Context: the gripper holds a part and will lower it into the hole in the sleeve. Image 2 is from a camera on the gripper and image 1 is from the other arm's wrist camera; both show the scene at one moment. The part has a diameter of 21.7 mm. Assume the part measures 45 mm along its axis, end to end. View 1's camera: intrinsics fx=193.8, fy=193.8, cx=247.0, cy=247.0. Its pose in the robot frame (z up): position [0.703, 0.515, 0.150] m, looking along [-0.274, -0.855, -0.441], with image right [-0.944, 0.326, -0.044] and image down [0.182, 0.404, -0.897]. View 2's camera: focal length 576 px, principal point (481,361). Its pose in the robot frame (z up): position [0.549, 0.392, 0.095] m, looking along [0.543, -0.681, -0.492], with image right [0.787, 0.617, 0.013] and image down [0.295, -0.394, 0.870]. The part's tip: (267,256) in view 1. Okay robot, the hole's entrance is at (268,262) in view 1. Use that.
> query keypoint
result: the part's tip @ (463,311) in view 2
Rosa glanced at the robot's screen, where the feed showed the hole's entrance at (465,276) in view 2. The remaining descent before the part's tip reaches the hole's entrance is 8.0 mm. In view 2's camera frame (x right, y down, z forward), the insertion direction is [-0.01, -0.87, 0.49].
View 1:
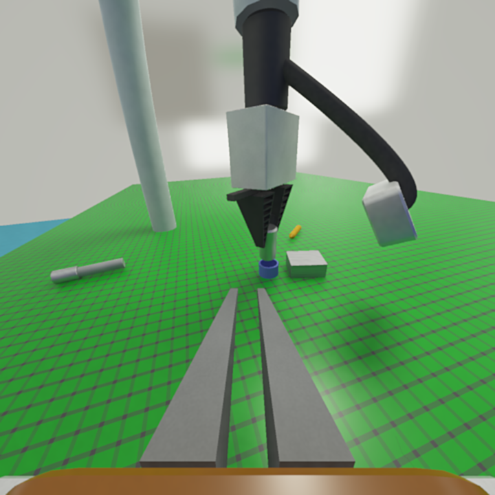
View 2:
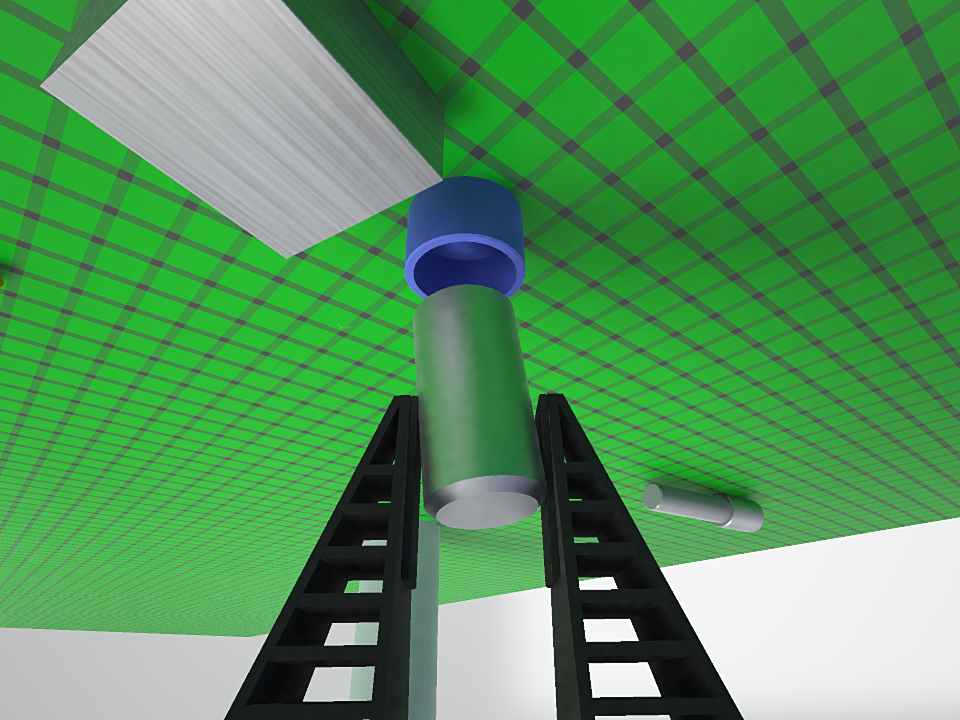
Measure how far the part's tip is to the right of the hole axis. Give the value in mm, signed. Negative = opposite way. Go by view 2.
-0.4
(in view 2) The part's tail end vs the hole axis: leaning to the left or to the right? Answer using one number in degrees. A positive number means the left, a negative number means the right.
-6
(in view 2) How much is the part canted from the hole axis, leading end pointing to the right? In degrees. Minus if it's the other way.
-6
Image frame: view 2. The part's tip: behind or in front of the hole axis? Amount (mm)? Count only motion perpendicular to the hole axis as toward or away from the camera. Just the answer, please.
2.1 mm behind
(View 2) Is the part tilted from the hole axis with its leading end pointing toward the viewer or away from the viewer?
Away
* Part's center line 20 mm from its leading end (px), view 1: (267,244)
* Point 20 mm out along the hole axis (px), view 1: (268,249)
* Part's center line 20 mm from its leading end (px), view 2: (472,390)
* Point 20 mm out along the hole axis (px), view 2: (465,355)
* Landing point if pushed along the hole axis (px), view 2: (463,282)
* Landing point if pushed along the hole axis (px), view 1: (267,262)
